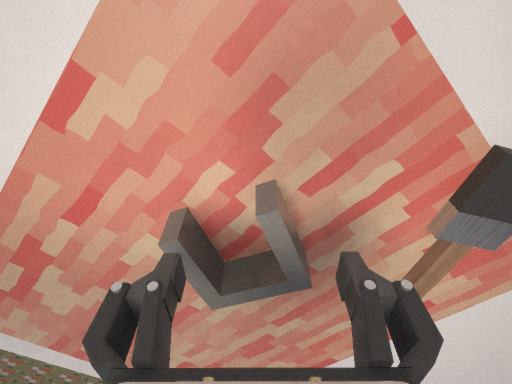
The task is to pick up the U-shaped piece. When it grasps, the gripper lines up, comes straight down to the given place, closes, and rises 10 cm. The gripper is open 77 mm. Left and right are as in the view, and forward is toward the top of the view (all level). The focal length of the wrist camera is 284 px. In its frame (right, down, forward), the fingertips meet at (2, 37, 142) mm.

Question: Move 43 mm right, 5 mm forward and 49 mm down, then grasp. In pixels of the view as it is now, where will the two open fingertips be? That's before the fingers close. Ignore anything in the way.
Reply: (267, 198) and (390, 197)

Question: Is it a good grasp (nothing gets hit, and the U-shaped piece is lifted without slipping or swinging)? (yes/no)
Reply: no
